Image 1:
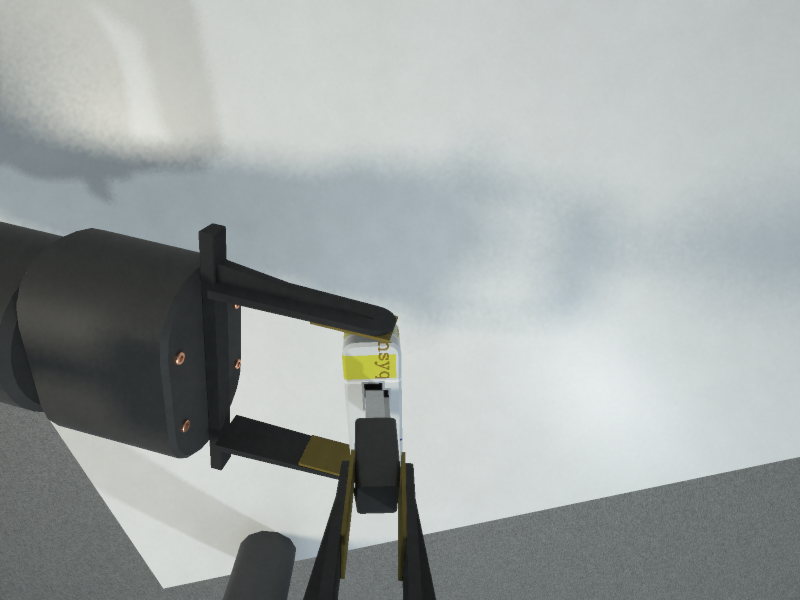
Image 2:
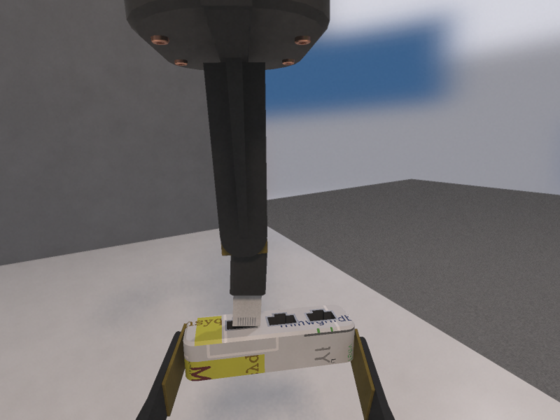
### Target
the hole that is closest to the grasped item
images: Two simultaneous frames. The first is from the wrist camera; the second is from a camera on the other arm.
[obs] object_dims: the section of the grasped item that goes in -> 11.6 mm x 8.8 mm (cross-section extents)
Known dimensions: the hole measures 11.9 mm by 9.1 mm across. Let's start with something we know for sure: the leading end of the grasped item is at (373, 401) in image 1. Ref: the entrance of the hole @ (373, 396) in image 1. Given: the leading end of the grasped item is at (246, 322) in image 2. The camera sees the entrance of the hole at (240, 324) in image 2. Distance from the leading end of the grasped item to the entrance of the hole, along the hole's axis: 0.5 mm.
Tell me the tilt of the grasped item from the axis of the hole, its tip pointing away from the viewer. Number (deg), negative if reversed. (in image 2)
-1
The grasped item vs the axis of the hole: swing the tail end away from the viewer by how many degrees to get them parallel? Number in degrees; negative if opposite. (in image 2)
-1
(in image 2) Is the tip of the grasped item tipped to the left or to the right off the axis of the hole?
left
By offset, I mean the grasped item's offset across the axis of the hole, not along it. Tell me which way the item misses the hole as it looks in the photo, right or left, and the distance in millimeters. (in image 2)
Right, 2.4 millimeters
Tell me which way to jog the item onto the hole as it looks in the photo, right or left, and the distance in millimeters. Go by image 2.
Left, 2.4 millimeters
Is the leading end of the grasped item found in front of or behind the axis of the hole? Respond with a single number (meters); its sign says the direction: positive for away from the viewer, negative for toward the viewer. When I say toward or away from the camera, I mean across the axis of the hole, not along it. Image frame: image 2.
0.0001
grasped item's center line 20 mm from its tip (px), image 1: (375, 442)
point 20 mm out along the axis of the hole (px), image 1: (374, 434)
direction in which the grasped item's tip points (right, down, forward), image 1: [-0.07, -0.51, 0.86]
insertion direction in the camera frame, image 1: [-0.05, -0.46, 0.88]
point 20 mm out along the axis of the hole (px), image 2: (239, 279)
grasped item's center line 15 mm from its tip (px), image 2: (247, 289)
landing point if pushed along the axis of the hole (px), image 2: (246, 323)
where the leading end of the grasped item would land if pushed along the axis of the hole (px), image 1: (373, 401)
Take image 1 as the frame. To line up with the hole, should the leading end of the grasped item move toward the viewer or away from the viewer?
toward
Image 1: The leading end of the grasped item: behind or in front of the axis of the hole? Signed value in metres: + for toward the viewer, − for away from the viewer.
-0.0024
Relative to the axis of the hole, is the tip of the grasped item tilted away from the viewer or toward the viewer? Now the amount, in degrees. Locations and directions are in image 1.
3° toward
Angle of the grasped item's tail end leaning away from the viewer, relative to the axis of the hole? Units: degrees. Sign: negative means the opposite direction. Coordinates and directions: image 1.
3
